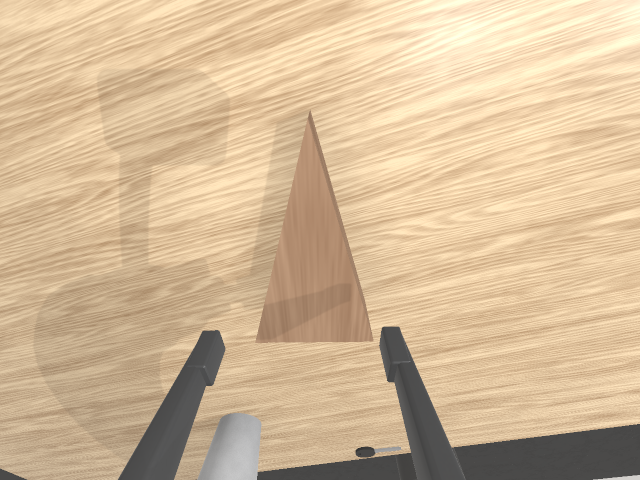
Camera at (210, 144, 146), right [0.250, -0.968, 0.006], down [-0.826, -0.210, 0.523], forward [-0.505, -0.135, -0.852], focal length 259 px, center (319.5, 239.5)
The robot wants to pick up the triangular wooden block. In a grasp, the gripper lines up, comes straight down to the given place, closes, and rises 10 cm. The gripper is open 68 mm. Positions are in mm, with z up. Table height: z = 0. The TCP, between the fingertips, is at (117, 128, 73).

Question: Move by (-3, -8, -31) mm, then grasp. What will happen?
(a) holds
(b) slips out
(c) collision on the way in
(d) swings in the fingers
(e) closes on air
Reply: e

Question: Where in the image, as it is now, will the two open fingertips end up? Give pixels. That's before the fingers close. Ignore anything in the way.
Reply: (255, 296) and (380, 293)

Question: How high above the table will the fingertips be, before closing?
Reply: 42 mm

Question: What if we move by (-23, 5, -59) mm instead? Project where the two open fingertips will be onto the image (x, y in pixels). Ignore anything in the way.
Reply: (240, 285) and (342, 282)

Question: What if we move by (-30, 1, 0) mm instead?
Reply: (217, 377) and (355, 374)

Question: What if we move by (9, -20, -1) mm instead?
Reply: (271, 332) and (431, 328)

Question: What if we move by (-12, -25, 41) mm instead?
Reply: (258, 479) and (461, 475)

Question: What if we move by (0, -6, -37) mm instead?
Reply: (255, 284) and (376, 281)

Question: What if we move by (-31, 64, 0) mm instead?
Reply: (78, 360) and (224, 357)

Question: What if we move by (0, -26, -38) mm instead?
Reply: (290, 290) and (409, 287)
